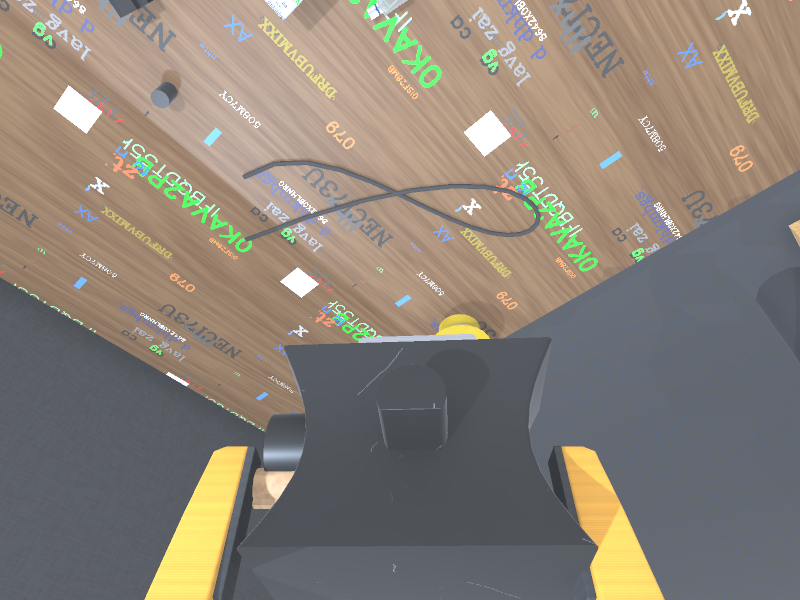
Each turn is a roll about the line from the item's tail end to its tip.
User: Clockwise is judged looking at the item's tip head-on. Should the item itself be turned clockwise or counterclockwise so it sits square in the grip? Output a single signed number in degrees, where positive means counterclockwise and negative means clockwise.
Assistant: 4

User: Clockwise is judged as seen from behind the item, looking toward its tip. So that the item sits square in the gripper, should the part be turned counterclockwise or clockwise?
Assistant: clockwise

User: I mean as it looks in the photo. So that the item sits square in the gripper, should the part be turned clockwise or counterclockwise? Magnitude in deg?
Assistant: clockwise, 4°
